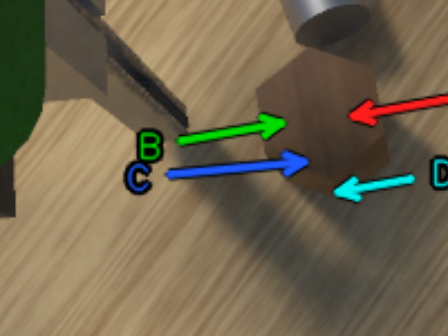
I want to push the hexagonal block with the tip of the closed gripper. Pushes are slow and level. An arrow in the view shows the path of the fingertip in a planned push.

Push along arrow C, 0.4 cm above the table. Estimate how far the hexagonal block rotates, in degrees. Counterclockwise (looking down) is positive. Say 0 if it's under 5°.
8
